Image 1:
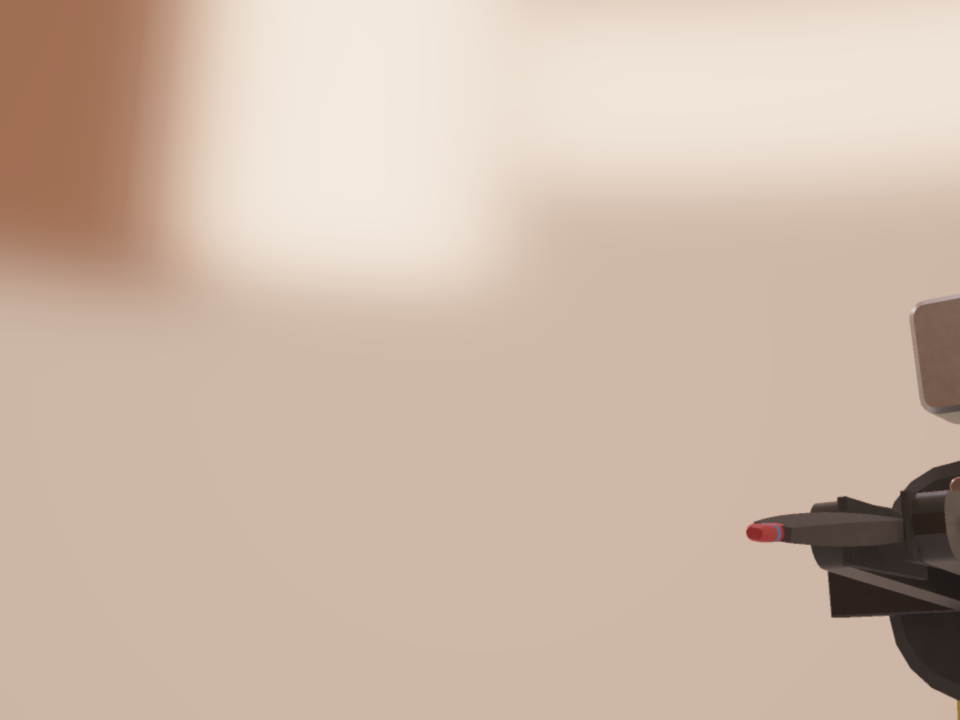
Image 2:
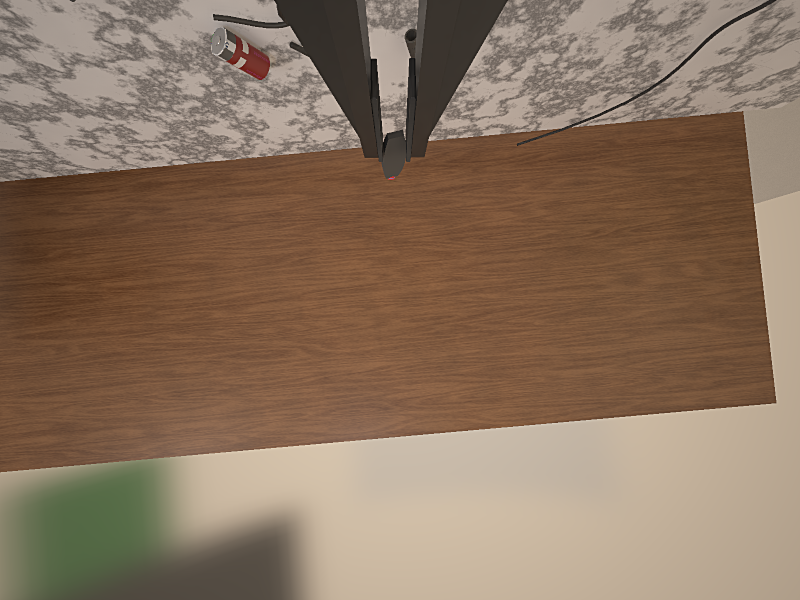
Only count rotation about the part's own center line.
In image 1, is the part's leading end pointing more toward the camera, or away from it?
toward
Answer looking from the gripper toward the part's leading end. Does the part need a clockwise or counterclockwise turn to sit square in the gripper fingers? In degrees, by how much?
clockwise, 13 degrees
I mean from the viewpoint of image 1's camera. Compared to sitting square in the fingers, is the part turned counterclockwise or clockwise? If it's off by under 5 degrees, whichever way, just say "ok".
clockwise
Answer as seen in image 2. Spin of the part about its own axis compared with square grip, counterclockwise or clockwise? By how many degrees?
counterclockwise, 13 degrees
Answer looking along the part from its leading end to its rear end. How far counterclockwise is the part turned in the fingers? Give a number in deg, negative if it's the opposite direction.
-13
